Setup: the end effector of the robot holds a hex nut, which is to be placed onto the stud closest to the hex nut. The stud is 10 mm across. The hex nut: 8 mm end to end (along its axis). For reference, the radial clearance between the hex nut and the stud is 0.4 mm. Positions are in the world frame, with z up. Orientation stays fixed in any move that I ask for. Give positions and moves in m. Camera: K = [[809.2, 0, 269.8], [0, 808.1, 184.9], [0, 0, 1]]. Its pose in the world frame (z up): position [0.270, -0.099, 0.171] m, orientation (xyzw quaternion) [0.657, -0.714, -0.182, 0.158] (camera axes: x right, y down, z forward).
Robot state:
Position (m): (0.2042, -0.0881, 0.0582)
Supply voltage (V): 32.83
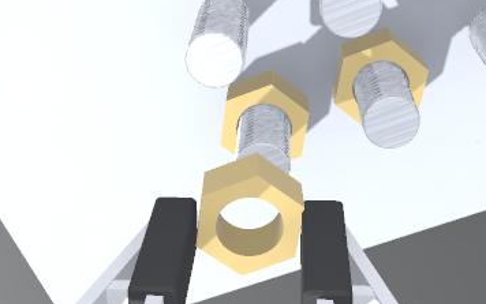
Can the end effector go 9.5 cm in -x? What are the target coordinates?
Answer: (0.1092, -0.0881, 0.0582)
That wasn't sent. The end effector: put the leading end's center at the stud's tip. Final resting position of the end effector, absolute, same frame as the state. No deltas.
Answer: (0.2062, -0.0903, 0.0503)
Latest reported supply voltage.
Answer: 32.83 V
